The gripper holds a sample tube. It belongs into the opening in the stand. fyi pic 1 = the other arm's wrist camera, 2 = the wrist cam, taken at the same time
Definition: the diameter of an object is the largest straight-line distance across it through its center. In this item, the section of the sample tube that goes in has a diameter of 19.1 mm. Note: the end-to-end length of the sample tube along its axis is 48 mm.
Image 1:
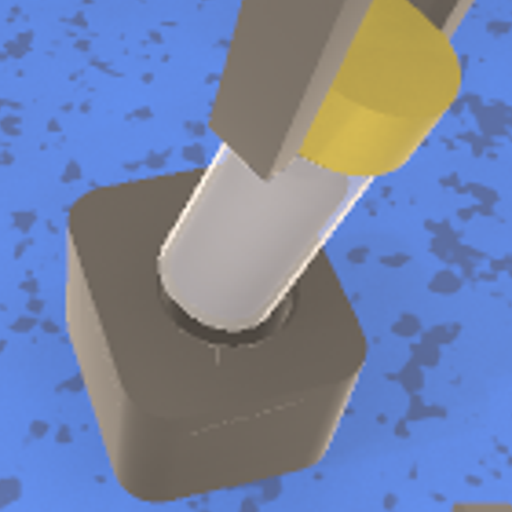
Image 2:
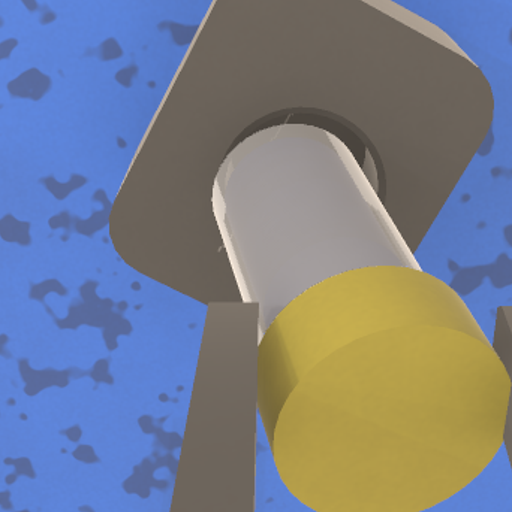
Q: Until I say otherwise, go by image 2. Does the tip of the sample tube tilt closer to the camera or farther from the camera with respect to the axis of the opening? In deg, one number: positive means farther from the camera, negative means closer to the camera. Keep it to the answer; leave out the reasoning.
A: -12.0
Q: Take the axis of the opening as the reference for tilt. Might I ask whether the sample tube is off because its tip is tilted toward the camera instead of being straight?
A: Yes
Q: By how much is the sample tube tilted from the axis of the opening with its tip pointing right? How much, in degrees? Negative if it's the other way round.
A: -10.8
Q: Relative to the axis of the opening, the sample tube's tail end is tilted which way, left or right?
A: right
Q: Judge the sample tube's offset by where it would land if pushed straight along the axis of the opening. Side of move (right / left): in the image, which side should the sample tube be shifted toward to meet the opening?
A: Right
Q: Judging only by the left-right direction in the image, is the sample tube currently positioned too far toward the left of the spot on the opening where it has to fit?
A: Yes
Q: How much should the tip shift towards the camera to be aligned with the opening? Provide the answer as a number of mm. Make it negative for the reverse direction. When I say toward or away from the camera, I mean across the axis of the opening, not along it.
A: -1
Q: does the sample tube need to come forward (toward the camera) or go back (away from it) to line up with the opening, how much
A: back, 1 mm
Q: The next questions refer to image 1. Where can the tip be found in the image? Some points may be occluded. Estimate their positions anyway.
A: (215, 281)
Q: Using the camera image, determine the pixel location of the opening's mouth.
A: (227, 289)
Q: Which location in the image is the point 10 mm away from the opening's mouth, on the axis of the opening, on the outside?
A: (236, 248)
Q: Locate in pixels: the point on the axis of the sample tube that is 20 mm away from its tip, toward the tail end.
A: (272, 196)
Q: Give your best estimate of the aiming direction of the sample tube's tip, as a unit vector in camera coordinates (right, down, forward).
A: [-0.29, 0.47, 0.83]
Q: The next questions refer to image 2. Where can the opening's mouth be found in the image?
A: (301, 190)
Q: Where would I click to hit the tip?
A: (285, 189)
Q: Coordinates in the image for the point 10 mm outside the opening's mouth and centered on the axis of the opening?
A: (304, 213)
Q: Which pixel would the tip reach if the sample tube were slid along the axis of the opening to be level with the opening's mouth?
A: (284, 182)
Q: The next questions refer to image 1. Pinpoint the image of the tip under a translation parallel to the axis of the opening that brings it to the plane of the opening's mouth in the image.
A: (213, 293)
